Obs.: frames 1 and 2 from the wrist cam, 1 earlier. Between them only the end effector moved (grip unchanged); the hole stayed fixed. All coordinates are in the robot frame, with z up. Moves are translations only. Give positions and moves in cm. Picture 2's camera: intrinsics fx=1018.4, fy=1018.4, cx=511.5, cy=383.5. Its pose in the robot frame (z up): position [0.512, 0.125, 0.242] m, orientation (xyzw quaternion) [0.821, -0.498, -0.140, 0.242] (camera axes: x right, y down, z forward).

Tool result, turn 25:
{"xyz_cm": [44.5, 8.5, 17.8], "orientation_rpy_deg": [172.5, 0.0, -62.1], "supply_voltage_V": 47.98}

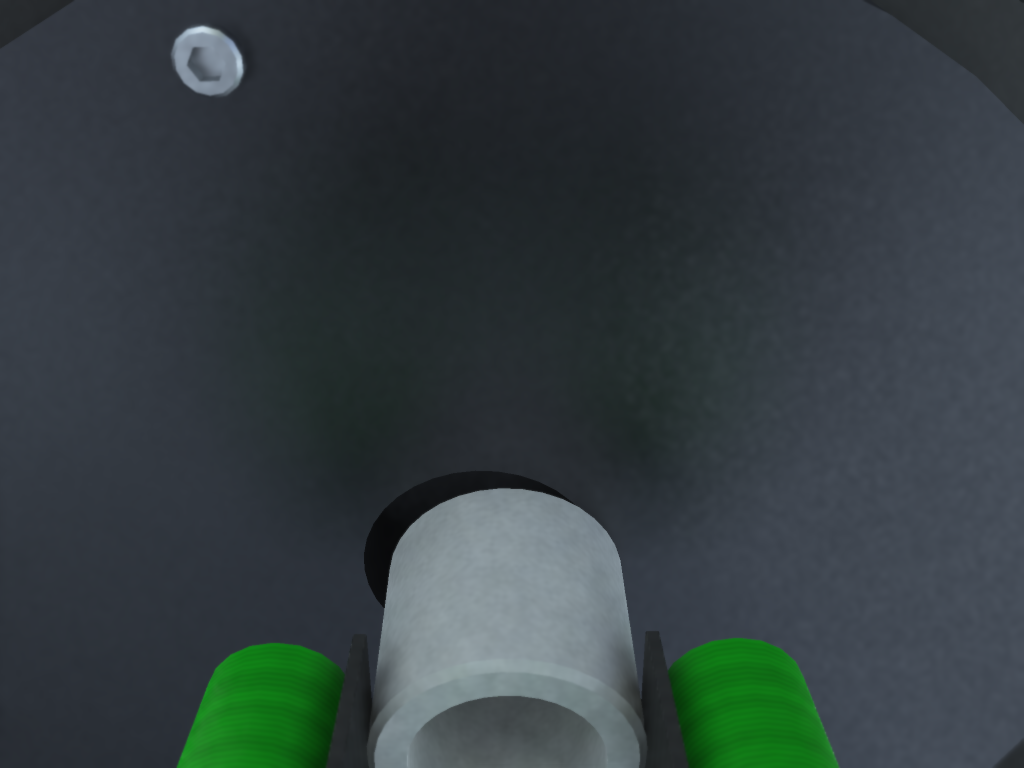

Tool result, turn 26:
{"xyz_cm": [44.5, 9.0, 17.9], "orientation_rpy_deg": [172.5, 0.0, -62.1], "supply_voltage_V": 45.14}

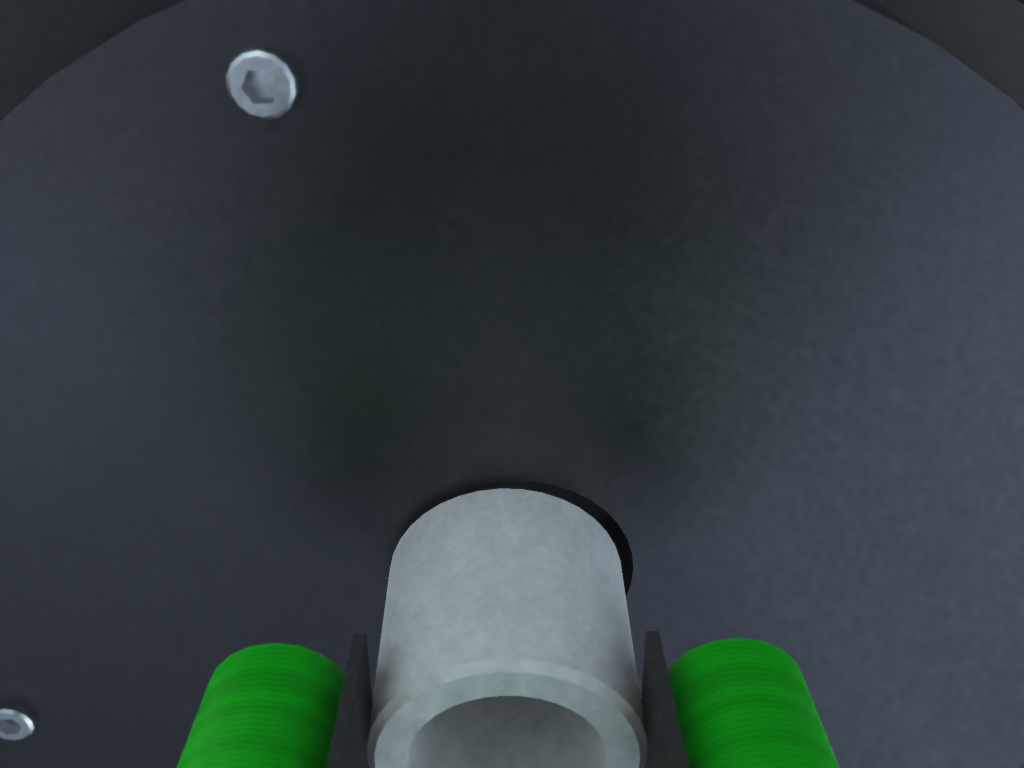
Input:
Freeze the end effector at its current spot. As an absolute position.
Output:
[44.5, 9.0, 17.9]

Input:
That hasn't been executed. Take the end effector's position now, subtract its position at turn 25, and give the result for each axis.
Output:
[0.0, 0.5, 0.1]
